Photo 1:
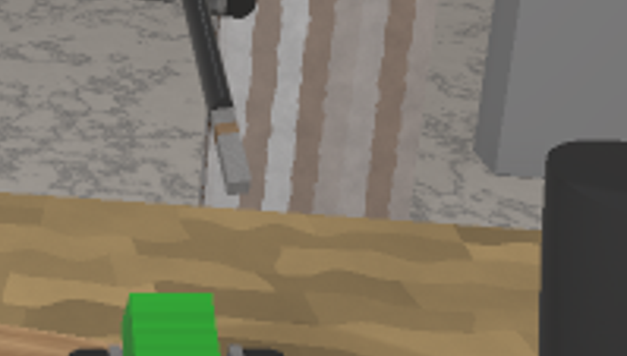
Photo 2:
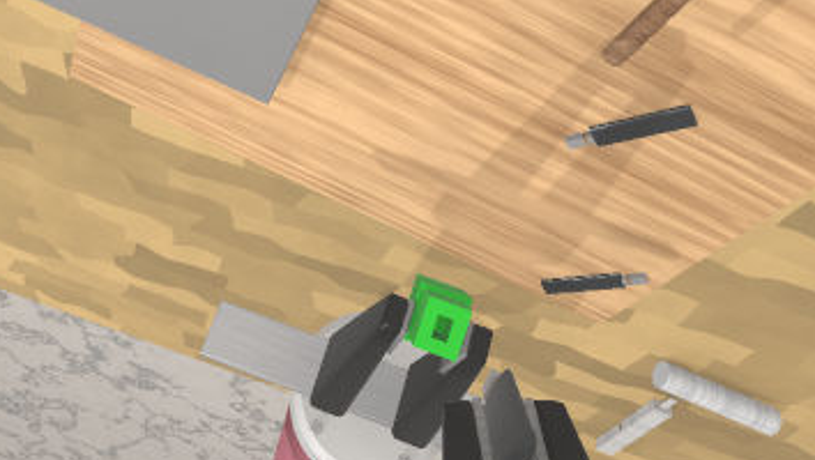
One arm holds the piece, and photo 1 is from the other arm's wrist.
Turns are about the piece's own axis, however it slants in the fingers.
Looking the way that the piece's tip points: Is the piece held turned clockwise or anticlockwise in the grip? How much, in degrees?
Clockwise, 28 degrees
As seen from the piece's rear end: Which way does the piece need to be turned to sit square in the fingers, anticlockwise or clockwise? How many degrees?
Anticlockwise, 28 degrees
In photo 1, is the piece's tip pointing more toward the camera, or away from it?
Toward
